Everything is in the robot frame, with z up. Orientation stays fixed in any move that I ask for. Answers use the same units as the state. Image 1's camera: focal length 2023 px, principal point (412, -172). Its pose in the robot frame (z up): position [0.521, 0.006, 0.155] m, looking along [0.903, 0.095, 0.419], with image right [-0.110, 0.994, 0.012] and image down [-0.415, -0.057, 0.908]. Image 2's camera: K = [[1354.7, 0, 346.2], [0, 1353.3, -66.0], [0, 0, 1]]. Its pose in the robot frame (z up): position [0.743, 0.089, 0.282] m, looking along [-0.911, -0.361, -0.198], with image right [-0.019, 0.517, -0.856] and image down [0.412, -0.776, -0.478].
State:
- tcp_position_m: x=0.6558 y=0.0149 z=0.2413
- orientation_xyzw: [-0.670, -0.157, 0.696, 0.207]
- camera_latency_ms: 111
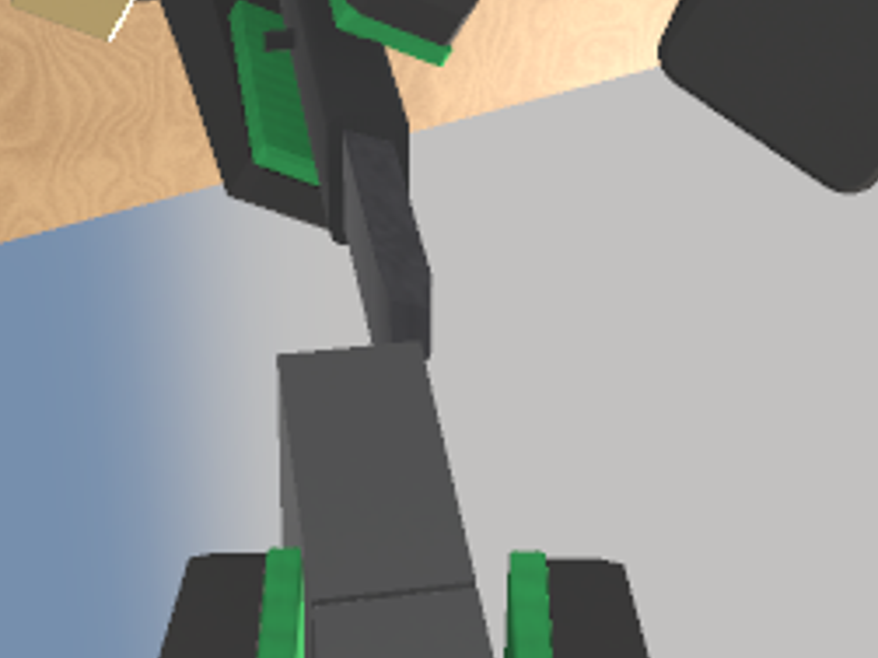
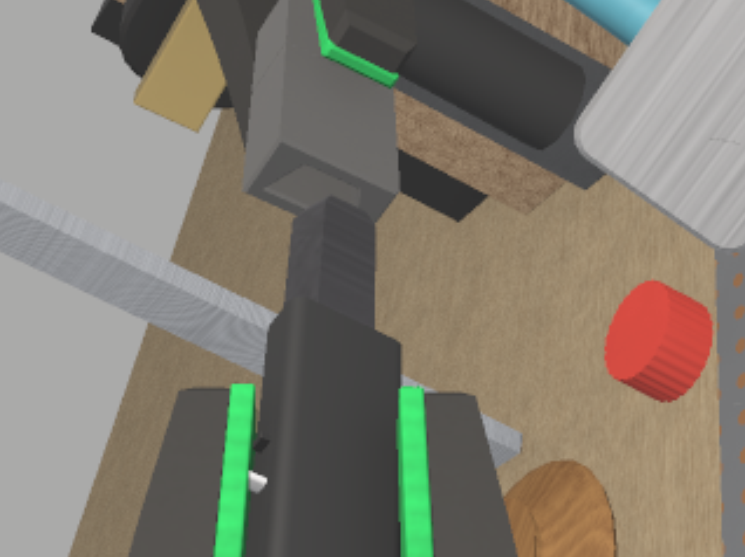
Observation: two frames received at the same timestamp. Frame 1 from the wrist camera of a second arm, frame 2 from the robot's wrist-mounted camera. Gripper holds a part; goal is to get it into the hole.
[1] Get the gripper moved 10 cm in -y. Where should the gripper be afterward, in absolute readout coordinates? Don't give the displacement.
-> x=0.6558 y=-0.0851 z=0.2413
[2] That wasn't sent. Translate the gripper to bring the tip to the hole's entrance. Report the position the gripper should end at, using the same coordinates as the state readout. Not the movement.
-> x=0.6468 y=0.0101 z=0.2413
